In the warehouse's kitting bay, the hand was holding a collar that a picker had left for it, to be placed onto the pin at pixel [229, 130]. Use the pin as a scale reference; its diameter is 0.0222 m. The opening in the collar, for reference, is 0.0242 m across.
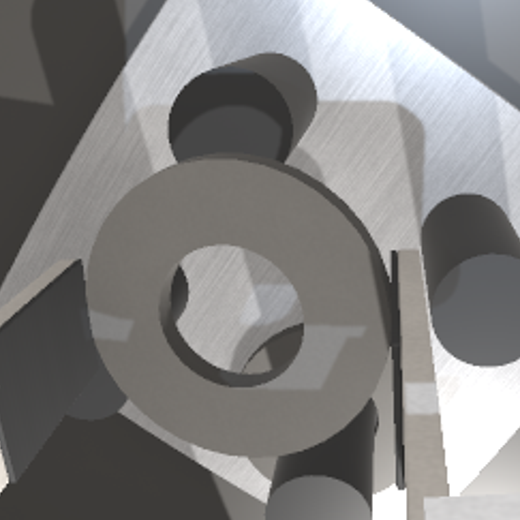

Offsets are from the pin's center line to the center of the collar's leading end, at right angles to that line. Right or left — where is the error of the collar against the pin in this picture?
Right
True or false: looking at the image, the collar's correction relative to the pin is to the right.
False
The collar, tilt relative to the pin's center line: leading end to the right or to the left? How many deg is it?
7° right
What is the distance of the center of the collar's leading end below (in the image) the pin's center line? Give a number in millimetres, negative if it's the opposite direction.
26.8
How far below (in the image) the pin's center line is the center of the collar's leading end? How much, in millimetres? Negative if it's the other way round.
26.8
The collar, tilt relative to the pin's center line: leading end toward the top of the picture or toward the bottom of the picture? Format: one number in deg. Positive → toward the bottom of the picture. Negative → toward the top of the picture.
0
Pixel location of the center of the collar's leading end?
(239, 307)
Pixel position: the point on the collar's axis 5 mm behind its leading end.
(229, 318)
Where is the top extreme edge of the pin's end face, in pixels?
(227, 66)
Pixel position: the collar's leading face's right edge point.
(393, 314)
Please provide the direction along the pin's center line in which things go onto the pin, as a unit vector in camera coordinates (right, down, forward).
[-0.01, -0.29, 0.96]
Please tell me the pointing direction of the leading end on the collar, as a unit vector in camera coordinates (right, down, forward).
[0.11, -0.29, 0.95]
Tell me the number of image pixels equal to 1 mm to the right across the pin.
5.7
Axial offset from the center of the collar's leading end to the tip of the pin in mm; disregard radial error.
Unclear when looking along the axis: probably 3 to 18 mm. A look from the side would help.
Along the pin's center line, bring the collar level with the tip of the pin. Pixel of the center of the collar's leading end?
(252, 278)
